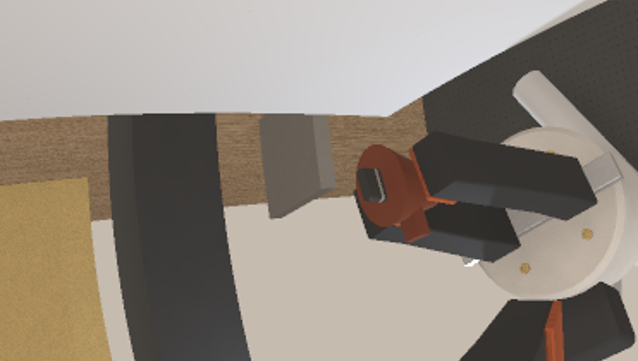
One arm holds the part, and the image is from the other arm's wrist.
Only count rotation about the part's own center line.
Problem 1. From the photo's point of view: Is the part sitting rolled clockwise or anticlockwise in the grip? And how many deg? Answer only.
Clockwise, 7 deg
